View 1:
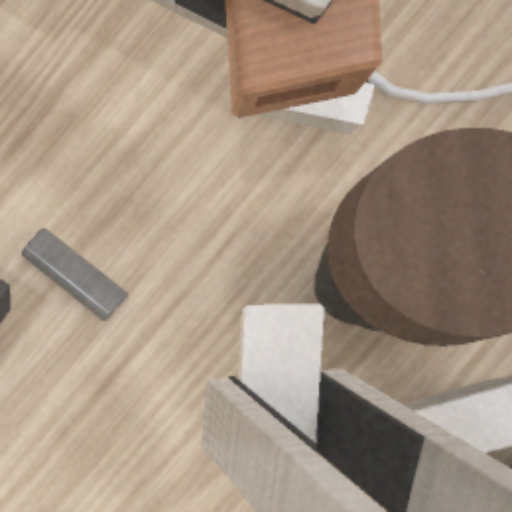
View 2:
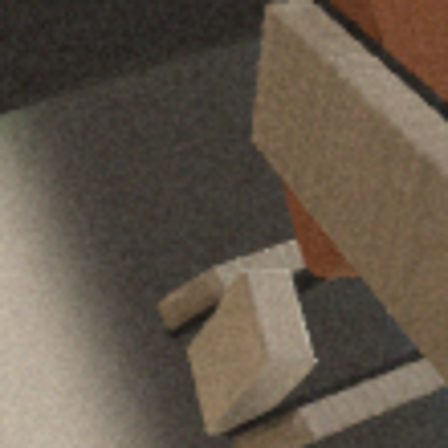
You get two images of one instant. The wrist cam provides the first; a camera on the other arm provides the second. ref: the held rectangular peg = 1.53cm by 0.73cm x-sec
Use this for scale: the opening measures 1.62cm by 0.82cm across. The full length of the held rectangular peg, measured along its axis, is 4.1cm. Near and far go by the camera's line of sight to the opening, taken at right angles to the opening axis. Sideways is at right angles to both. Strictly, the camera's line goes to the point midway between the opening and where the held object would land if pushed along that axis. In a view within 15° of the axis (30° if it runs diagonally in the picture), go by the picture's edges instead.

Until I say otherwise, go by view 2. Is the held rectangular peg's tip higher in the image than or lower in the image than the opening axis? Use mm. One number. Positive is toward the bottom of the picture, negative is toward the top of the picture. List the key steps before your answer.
Tip at [278, 314], opening at [360, 178]
Gap along the axis ≈ 47.6 mm
Pushed straight in, it lands at [410, 222]
Its miss has a component of 46.6 px toward the bottom of the picture
Scale that way ≈ 8.04 px/mm
Offset = 46.6 / 8.04 = 5.8 mm
Answer: +5.8

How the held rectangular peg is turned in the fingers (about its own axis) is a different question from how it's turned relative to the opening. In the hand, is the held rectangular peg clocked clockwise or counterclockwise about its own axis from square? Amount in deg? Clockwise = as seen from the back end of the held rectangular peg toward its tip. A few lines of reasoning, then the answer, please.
Across its tip, its midline runs from [266, 272] to [291, 358]
Square in the fingers, that would run from [252, 275] to [306, 355]
So it's rolled about 19° counterclockwise
Answer: counterclockwise, 19 degrees

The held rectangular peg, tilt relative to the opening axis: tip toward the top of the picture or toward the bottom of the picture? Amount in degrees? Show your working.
Tip at [278, 314]
30 mm back along its center line: [232, 372]
If it were straight, that would be at [221, 354]
The difference has a component of 18.1 px toward the bottom of the picture
At about 5.88 px/mm, that's 18.1 / 5.88 = 3.1 mm
Its back end leans asin(3.1 / 30) = 6° that way, so its tip points toward the top of the picture
Answer: up, 6 degrees

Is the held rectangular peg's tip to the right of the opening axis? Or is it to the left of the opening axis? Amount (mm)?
right, 4.5 mm
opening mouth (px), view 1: [296, 95]
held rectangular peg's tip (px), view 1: [281, 305]
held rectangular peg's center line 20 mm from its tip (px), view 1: [276, 391]
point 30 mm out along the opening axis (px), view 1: [303, 227]
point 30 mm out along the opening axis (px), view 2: [278, 247]
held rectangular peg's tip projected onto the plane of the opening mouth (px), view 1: [270, 94]
